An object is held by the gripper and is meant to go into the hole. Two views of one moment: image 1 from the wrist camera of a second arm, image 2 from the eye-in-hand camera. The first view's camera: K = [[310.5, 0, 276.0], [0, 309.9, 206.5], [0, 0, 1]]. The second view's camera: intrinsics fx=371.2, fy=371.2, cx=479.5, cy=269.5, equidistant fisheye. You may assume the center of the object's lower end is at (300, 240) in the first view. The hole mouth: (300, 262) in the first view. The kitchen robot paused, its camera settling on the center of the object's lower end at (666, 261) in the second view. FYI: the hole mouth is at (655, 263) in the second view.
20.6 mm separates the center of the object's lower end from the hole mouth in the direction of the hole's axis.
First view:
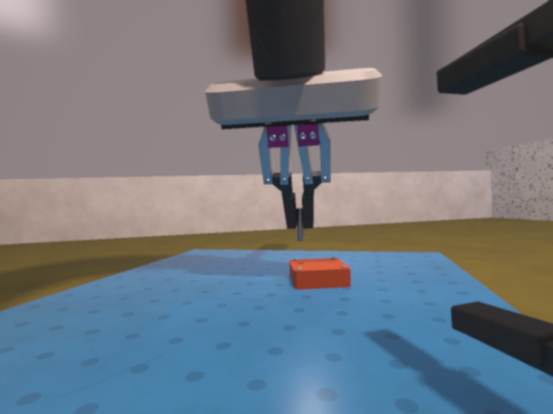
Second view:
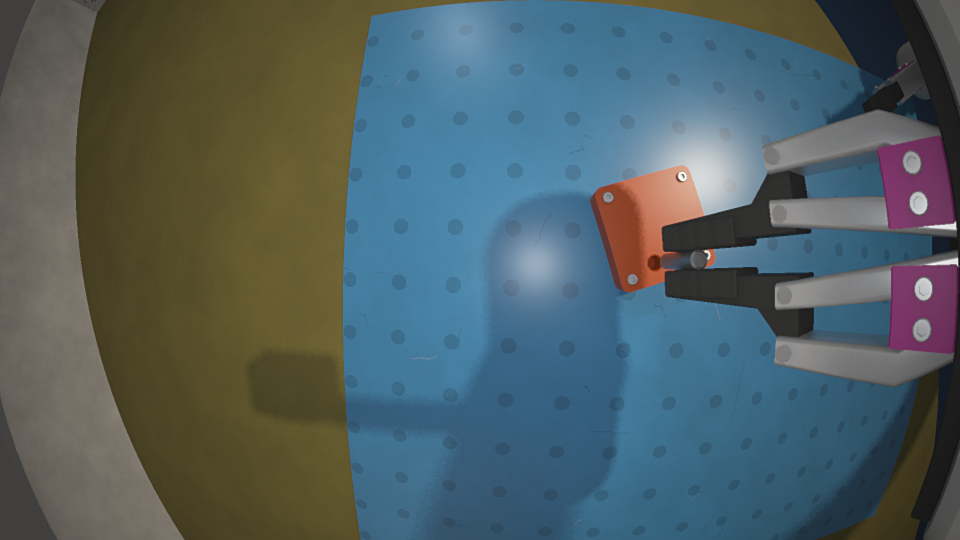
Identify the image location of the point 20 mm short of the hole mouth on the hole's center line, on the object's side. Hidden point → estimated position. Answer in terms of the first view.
(299, 241)
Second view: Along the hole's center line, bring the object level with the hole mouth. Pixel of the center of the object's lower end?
(651, 261)
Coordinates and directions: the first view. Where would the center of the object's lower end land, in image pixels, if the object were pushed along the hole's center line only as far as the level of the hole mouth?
(301, 262)
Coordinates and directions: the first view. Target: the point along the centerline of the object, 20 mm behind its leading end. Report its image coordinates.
(300, 219)
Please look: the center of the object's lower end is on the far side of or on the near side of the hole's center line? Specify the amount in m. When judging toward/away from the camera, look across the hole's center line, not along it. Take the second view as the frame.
0.002 m to the near side
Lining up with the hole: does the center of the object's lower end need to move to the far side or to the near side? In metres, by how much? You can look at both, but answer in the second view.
0.002 m to the far side
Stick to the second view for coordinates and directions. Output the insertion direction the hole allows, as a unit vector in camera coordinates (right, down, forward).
[0.15, -0.02, 0.99]
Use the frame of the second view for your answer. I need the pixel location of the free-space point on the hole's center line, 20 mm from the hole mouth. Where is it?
(670, 263)
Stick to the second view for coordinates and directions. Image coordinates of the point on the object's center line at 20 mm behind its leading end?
(686, 260)
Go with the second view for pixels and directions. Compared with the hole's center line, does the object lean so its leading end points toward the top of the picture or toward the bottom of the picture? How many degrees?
1 degree down
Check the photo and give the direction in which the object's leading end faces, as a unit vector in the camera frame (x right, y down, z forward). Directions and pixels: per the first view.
[0.02, 1.00, 0.04]
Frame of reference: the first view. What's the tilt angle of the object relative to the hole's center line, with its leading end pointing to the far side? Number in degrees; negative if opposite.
1
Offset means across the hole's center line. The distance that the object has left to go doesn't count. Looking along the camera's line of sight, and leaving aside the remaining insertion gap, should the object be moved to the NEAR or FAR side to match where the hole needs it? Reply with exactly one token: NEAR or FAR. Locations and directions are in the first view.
NEAR
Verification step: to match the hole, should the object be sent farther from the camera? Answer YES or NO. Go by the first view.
NO
